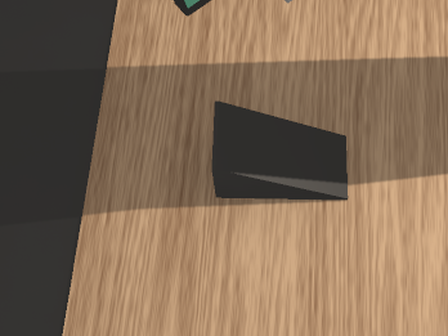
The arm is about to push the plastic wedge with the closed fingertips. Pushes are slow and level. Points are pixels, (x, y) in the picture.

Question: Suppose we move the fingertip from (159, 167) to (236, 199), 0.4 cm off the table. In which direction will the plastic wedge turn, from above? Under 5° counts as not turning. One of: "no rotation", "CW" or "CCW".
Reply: CCW
